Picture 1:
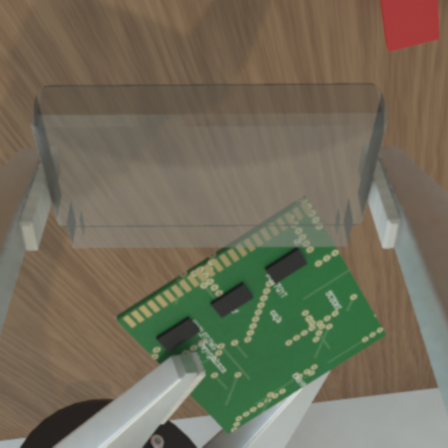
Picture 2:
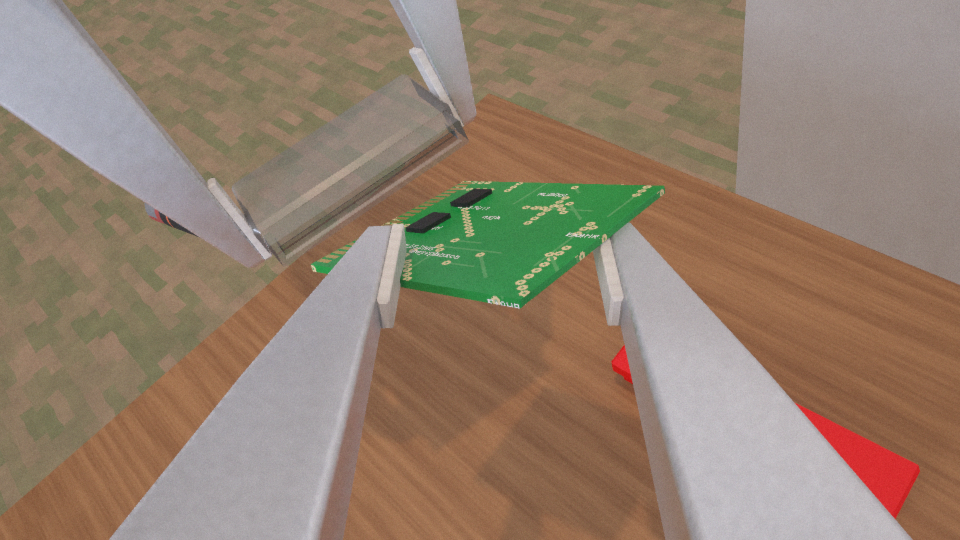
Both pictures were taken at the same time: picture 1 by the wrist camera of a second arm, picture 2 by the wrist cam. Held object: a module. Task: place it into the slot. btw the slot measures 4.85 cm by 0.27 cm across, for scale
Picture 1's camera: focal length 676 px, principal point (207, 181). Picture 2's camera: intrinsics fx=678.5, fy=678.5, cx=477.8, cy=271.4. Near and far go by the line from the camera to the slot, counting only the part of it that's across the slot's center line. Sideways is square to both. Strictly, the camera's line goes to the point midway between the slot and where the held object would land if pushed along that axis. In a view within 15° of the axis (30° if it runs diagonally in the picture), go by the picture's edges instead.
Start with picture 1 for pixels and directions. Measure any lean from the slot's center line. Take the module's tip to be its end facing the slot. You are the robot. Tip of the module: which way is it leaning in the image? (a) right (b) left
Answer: b
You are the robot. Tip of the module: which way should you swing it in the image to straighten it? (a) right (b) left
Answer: a
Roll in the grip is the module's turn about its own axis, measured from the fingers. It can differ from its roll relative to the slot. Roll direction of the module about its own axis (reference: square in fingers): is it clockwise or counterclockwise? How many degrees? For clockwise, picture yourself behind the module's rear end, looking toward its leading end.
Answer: Counterclockwise, 17 degrees
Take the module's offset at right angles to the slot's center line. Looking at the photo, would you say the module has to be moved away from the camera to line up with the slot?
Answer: No
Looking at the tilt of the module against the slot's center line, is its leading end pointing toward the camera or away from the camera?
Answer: Away
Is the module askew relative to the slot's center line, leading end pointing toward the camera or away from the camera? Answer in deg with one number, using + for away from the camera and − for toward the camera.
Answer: +7
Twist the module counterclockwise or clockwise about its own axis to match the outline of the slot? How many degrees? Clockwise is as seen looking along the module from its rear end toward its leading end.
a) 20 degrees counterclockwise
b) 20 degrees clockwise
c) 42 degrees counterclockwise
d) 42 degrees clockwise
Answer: a
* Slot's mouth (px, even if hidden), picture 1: (209, 233)
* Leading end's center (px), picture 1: (210, 257)
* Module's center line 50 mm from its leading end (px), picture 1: (301, 377)
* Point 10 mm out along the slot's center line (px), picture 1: (210, 263)
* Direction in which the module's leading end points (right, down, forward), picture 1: [-0.46, -0.67, -0.58]
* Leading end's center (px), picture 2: (395, 221)
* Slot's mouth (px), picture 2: (372, 192)
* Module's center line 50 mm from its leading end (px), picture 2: (587, 238)
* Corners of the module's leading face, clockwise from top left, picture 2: (311, 263), (462, 181), (463, 187), (314, 270)
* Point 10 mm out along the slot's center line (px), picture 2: (388, 211)
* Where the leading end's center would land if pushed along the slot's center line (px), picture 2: (377, 200)
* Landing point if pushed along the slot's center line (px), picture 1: (210, 223)
